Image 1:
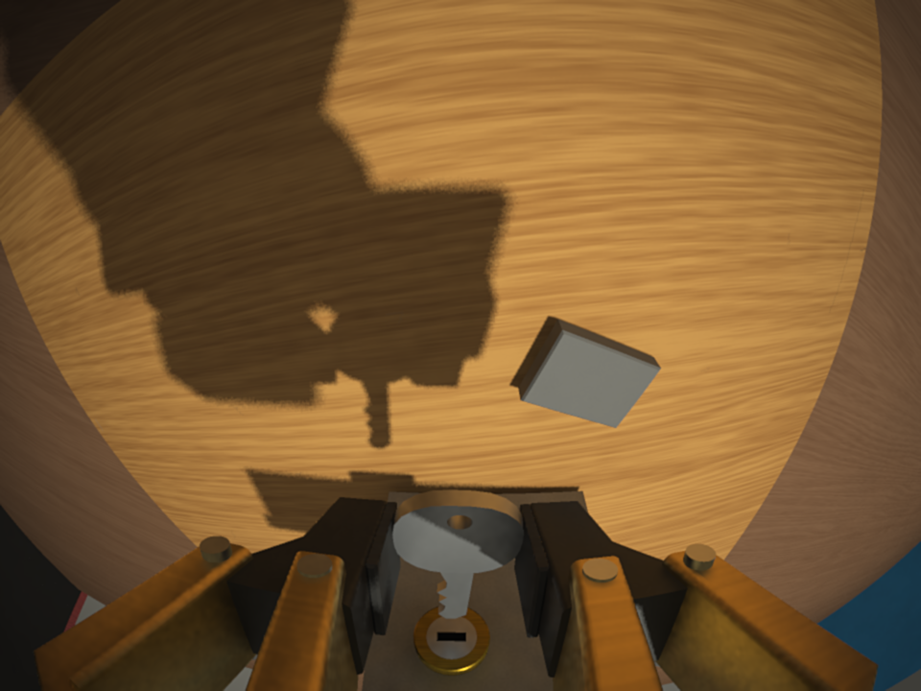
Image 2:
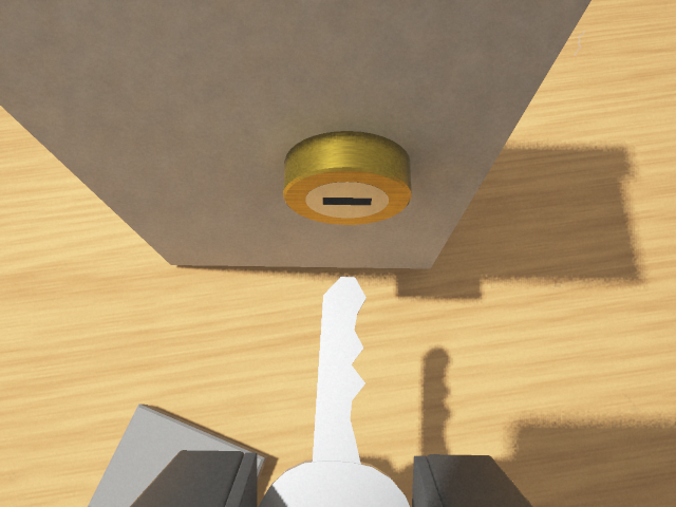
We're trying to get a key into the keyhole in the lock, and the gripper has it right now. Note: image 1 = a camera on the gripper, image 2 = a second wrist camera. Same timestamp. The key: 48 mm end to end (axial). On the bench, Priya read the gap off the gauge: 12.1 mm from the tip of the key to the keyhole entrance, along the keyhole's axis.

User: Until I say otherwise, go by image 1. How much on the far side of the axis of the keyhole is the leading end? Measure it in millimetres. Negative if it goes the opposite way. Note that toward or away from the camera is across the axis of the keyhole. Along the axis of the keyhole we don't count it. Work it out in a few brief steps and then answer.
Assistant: Image 1: leading end at [450, 614], keyhole at [451, 636]
Image 2: leading end at [347, 278], keyhole at [347, 201]
Let g be the gap along the axis, d the offset away from image 1's camera, and s the offset to the right in image 1
s ≈ -0.2 mm
In image 1 it looks 5.7 mm out along the axis: 0.28 g + 0.96 d = 5.7
In image 2 it looks 11.9 mm out along the axis: 0.9 g + 0.43 d + 0.01 s = 11.9
Solving: g = 12.1 mm, d = 2.4 mm
So: 2.4
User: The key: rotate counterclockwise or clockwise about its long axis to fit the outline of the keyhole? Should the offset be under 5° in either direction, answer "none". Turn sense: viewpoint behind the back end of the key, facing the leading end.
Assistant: none
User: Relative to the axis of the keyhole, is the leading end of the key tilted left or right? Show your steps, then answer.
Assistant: Leading end at [450, 614]
30 mm back along its center line: [456, 556]
If it were straight, that would be at [449, 562]
The difference has a component of 7.0 px right
At about 5.51 px/mm, that's 7.0 / 5.51 = 1.3 mm
Its back end leans asin(1.3 / 30) = 2° that way, so its leading end points left
So: left
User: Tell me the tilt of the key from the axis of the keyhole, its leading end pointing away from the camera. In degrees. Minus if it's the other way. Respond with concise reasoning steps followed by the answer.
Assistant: Leading end at [450, 614]
30 mm back along its center line: [456, 556]
If it were straight, that would be at [449, 562]
The difference has a component of 6.7 px farther from the camera
At about 4.68 px/mm, that's 6.7 / 4.68 = 1.4 mm
Its back end leans asin(1.4 / 30) = 3° that way, so its leading end points closer to the camera
So: -3
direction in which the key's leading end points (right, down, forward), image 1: [-0.05, 0.87, 0.49]
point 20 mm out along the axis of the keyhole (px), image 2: [345, 326]
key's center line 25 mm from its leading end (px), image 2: [338, 452]
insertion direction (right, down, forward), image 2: [0.02, -0.94, 0.33]
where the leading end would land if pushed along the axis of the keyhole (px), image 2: [348, 207]
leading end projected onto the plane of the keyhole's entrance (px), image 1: [450, 628]
